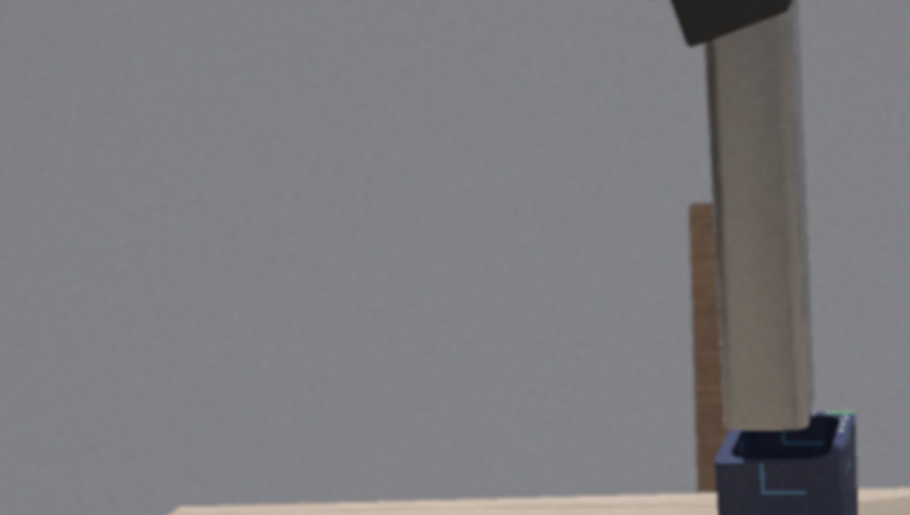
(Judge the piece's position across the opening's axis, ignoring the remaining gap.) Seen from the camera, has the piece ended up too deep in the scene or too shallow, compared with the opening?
Too shallow
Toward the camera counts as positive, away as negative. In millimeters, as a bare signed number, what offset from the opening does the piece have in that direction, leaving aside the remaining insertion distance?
6
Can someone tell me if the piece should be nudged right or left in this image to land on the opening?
It should be nudged right.
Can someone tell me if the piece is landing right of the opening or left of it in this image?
It's landing left of it.
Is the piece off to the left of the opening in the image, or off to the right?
It's off to the left.
